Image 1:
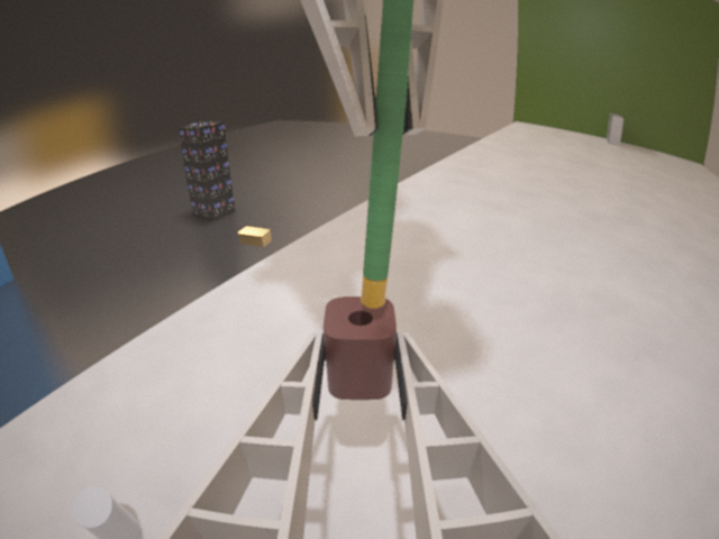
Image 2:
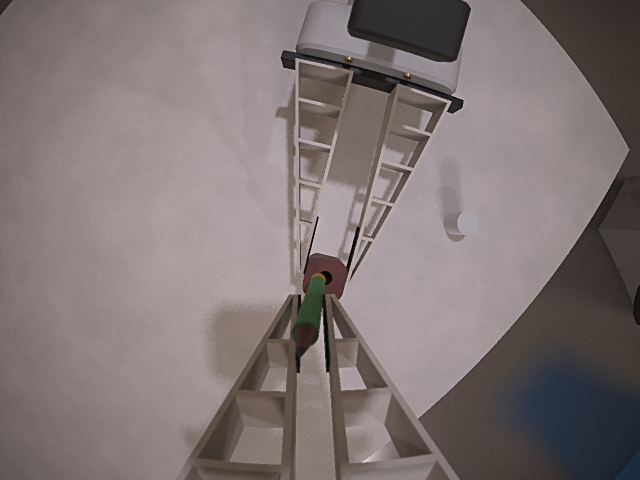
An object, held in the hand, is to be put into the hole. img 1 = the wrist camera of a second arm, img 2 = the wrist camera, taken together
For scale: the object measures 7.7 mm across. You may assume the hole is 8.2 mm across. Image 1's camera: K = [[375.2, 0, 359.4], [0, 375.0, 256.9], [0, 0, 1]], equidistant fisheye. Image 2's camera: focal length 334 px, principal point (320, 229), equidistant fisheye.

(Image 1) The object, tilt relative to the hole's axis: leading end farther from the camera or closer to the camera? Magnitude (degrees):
1 degree closer
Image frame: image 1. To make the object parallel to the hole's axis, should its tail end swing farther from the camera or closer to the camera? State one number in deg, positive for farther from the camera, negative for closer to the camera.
-1
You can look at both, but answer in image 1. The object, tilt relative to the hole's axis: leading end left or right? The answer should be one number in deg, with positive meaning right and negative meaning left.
-4
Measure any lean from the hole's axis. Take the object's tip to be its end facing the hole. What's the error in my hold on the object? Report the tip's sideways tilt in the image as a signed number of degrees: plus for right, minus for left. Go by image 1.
-4°
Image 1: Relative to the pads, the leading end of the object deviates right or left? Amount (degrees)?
4 degrees left
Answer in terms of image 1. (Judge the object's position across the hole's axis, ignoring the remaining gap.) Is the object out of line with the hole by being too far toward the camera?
No
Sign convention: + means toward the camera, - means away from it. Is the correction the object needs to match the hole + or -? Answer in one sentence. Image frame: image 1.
The correction is +.
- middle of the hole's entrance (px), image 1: (360, 318)
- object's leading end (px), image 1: (372, 303)
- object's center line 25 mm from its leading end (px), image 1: (379, 230)
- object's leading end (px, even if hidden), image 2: (318, 279)
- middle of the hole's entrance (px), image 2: (325, 278)
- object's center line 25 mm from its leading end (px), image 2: (316, 288)
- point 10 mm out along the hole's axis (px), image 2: (325, 281)
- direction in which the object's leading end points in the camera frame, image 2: [0.04, -0.02, 1.00]
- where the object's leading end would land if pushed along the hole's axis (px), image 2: (318, 278)
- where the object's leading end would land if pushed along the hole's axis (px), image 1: (372, 316)
